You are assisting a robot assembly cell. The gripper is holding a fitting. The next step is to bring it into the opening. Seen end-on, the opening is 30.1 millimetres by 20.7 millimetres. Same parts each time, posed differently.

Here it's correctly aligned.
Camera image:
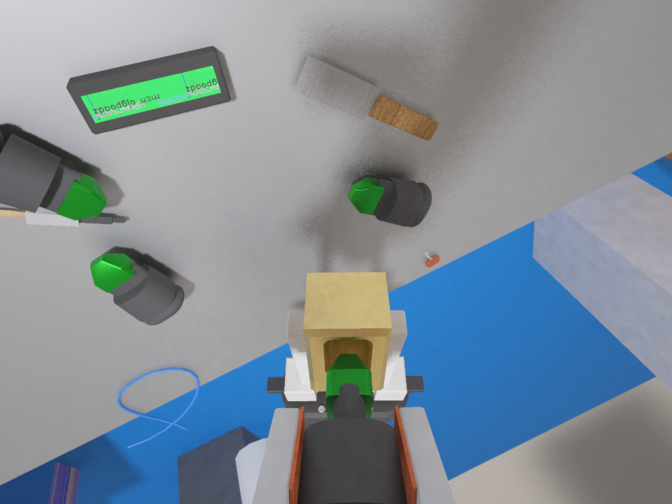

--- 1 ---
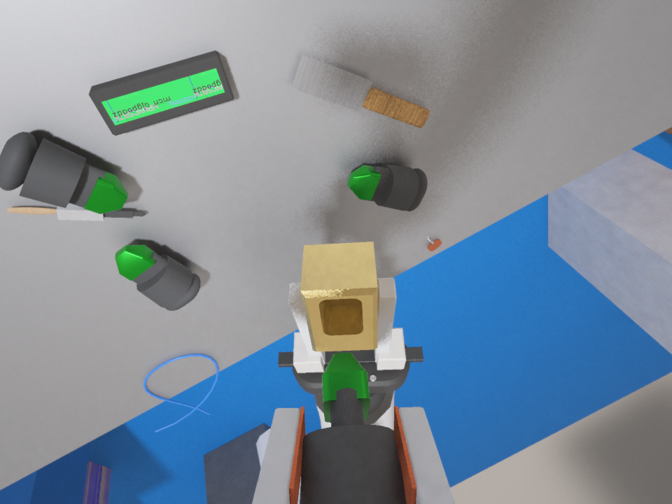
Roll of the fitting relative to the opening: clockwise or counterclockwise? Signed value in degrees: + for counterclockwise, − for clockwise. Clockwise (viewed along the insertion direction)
-3
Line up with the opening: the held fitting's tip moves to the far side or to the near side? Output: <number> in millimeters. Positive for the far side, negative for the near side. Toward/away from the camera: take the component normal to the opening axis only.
9.5
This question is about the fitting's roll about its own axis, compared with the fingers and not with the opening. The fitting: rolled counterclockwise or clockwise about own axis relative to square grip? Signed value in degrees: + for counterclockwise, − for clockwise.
0
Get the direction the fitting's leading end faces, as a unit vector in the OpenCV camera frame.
[-0.06, -0.78, 0.63]

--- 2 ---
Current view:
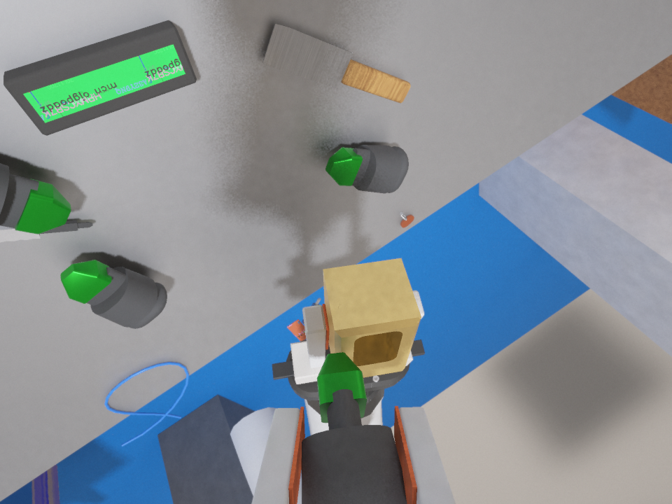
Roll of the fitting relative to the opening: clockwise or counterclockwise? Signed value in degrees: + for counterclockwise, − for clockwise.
0
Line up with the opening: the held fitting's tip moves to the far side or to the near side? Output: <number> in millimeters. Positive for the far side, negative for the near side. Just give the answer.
4.0
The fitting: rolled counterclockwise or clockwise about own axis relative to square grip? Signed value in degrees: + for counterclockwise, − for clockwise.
-1
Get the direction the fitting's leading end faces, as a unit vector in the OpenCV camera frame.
[-0.13, -0.79, 0.60]

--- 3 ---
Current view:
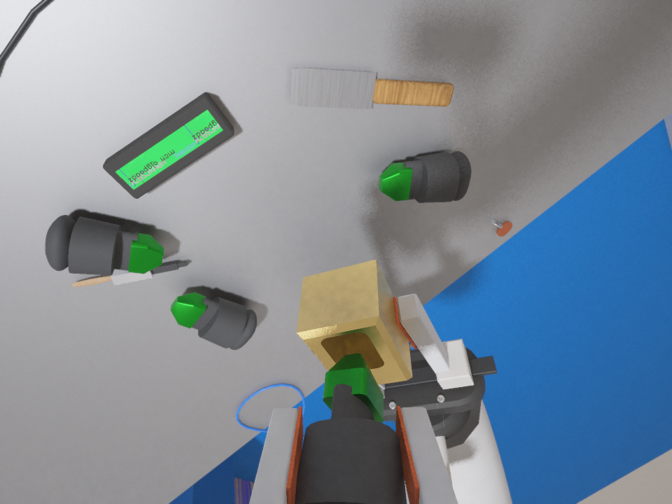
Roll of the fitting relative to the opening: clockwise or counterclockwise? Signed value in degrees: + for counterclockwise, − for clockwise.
-1
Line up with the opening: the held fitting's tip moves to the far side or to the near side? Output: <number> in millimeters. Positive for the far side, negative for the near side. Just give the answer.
-3.0
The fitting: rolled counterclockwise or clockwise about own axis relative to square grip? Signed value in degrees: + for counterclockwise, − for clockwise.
20
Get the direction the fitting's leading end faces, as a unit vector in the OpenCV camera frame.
[0.07, -0.71, 0.70]

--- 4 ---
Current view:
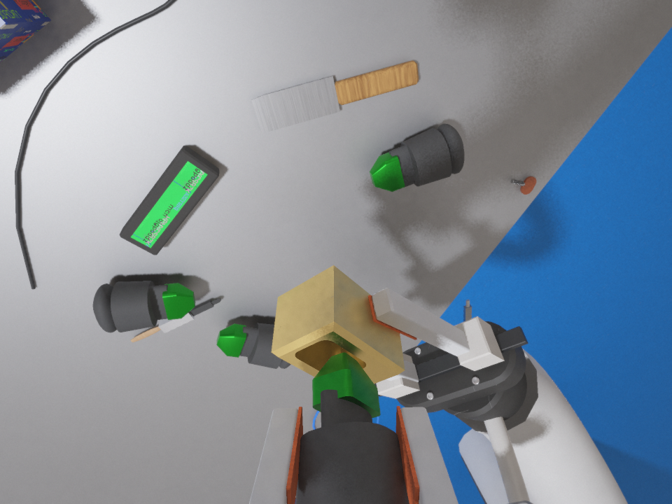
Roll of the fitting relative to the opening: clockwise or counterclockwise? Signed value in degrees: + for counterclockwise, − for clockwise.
-8
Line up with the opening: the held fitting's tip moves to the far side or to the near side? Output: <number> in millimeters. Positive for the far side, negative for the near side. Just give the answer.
4.6
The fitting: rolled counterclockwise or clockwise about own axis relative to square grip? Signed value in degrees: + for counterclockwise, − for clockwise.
31
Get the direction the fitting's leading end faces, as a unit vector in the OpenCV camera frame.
[-0.05, -0.75, 0.66]

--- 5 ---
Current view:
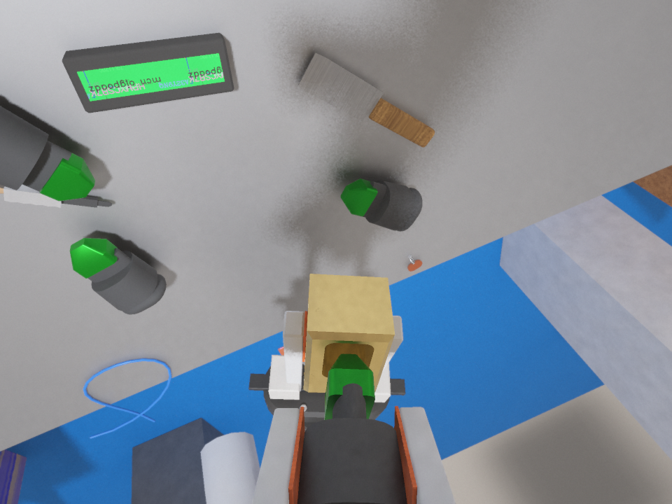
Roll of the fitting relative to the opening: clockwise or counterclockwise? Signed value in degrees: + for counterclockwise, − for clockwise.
0
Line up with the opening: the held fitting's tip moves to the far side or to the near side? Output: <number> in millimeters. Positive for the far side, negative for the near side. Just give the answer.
1.3
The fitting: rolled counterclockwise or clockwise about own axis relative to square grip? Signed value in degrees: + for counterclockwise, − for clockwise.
-6
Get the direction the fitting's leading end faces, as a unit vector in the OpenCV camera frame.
[0.00, -0.71, 0.71]

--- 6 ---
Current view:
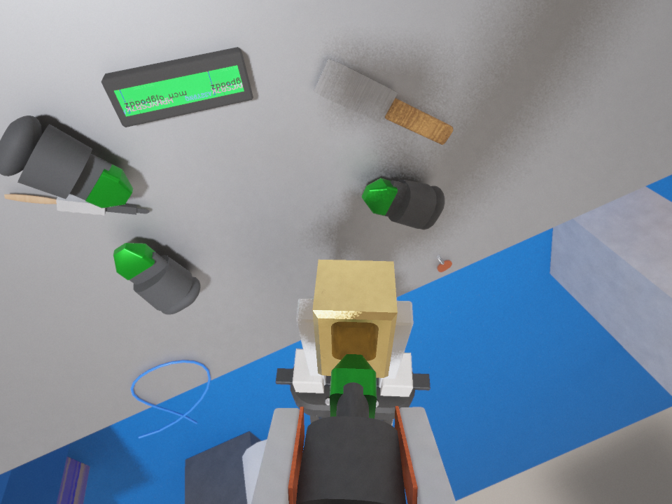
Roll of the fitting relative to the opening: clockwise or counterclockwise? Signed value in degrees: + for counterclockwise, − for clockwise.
0
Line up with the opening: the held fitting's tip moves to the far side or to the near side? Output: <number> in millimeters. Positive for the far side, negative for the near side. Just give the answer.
0.0
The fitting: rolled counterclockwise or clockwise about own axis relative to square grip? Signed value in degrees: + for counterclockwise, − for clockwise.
0
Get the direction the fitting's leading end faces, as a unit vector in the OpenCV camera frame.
[0.05, -0.69, 0.72]

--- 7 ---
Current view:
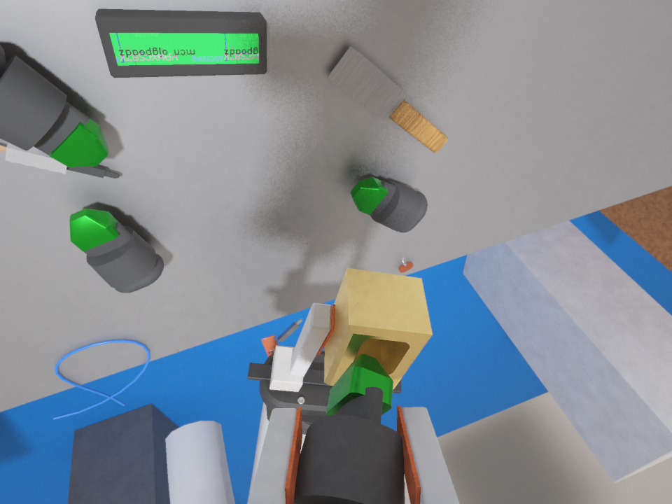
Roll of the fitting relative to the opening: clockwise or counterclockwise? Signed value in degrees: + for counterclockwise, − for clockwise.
-12
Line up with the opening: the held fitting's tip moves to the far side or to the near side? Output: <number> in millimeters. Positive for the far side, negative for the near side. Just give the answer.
2.1
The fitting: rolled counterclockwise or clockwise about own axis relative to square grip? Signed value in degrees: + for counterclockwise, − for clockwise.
-25
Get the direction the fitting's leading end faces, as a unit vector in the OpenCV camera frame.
[0.16, -0.69, 0.71]
